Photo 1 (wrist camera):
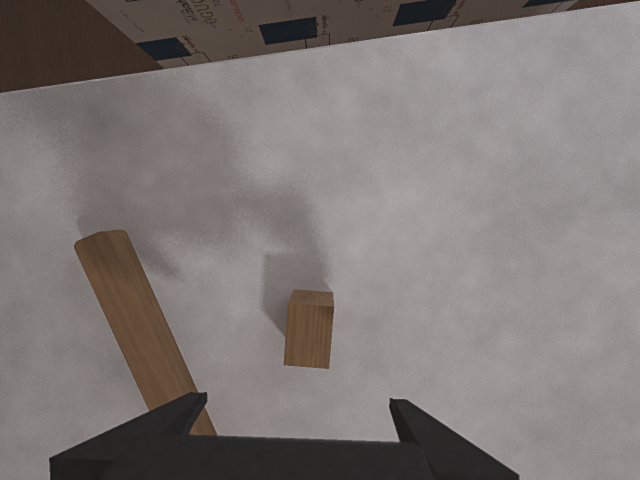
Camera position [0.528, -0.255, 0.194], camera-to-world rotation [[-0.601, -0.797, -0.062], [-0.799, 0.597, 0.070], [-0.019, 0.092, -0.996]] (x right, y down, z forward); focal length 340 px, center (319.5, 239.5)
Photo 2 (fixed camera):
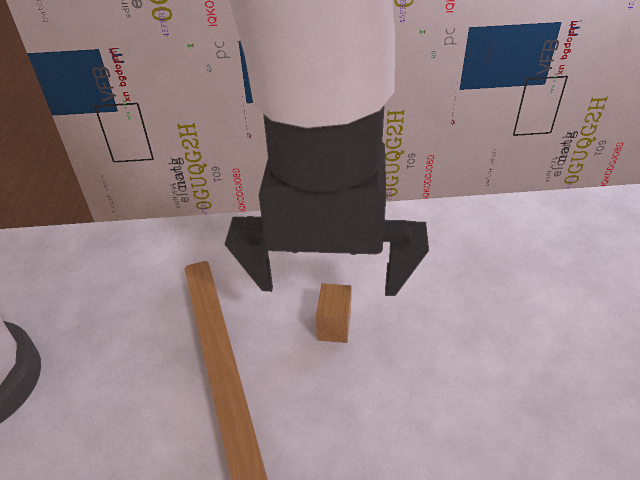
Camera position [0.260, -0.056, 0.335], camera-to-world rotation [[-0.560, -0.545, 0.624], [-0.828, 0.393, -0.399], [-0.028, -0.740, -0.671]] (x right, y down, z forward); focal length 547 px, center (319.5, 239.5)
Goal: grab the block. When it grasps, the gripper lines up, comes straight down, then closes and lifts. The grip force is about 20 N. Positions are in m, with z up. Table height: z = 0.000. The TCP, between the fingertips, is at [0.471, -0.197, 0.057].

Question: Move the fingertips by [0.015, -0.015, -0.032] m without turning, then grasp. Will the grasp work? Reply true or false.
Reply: true
